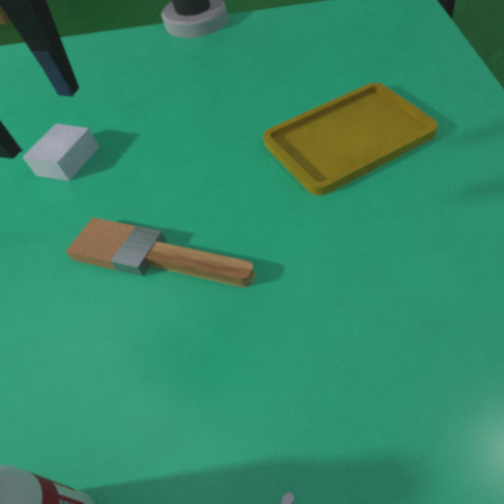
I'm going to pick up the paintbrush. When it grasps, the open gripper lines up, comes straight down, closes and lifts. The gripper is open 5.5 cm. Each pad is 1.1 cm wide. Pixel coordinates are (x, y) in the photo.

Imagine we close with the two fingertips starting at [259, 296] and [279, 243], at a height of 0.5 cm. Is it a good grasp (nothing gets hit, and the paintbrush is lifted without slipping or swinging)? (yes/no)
no
